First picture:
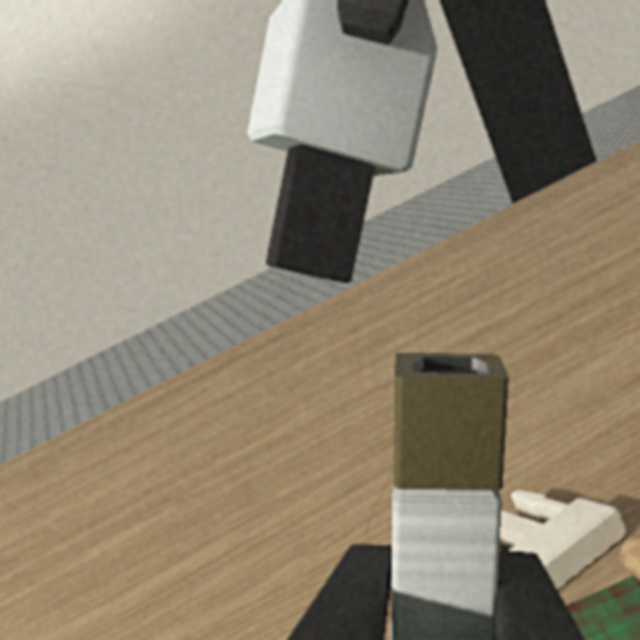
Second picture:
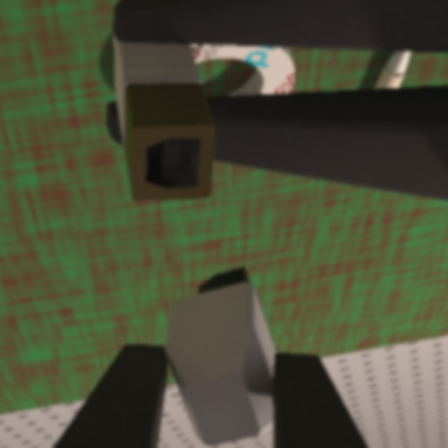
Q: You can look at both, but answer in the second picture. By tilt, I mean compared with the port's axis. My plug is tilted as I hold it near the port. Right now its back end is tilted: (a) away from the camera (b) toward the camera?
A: b
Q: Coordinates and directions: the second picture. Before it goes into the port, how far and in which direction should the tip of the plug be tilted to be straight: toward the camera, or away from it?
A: 14° toward the camera
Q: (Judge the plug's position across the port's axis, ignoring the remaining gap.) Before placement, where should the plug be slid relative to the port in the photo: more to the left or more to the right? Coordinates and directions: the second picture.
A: It should be slid more to the left.
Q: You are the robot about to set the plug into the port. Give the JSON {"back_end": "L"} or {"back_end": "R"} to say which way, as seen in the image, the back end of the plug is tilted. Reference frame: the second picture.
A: {"back_end": "L"}
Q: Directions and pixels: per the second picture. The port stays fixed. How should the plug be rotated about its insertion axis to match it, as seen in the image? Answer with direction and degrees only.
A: clockwise 20 degrees
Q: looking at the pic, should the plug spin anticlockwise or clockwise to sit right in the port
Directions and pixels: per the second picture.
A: clockwise
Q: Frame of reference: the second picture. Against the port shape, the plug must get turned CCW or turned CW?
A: CW
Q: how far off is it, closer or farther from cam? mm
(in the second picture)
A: farther, 17.1 mm
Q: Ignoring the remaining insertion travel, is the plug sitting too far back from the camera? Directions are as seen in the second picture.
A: Yes.
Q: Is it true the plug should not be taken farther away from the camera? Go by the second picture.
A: Yes
